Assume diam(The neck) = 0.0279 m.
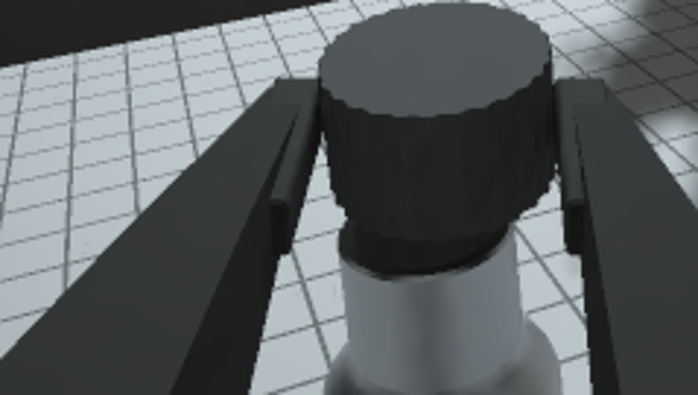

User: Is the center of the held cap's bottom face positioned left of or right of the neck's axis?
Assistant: right

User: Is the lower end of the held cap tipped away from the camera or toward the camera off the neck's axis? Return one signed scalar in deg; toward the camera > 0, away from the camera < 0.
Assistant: -6

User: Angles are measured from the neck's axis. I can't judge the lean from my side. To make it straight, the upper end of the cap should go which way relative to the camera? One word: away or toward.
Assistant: away
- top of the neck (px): (425, 225)
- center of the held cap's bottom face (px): (444, 167)
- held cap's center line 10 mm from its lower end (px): (439, 110)
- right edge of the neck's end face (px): (509, 213)
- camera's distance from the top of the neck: 18.3 cm
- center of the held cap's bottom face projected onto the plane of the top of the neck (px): (449, 218)
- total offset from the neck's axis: 4 mm
